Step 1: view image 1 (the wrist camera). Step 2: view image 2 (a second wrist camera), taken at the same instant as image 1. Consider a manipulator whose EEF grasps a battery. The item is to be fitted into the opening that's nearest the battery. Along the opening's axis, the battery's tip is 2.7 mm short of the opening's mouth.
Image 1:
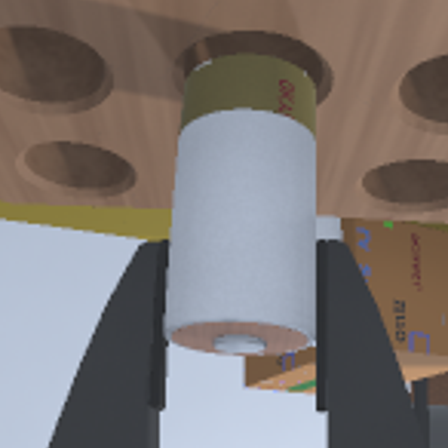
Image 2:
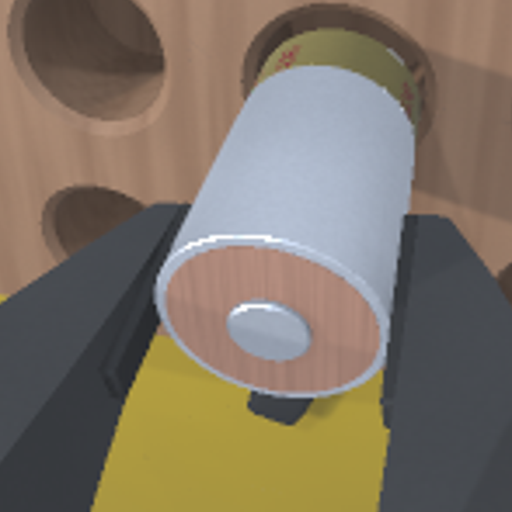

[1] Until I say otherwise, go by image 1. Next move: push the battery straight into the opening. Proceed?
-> Yes. It's lined up and straight, so guide it straight in.
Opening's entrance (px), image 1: [252, 80]
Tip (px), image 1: [249, 91]
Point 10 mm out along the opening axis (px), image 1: [250, 122]
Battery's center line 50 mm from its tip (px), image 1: [239, 340]
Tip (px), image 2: [338, 101]
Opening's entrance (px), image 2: [337, 92]
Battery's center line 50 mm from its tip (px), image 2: [270, 326]
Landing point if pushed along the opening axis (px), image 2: [340, 92]
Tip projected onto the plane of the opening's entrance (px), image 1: [250, 80]
